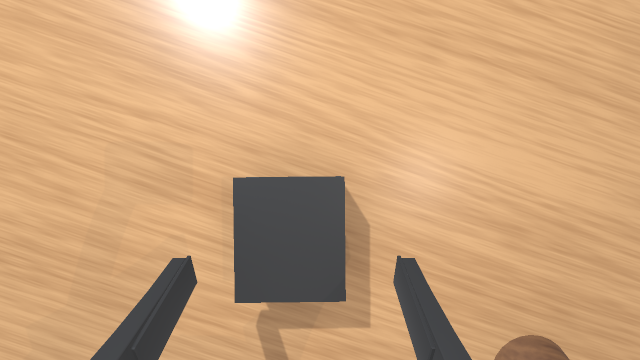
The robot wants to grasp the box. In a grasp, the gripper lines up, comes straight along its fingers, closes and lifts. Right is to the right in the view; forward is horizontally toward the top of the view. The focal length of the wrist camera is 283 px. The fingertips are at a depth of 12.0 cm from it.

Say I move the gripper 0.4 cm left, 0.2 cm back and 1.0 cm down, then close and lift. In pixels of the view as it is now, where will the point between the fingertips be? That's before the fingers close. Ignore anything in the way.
(287, 266)

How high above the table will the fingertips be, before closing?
4.1 cm

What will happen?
The fingers miss it, and close on air.

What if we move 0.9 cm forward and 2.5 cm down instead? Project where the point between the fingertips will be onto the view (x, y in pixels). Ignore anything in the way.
(298, 234)
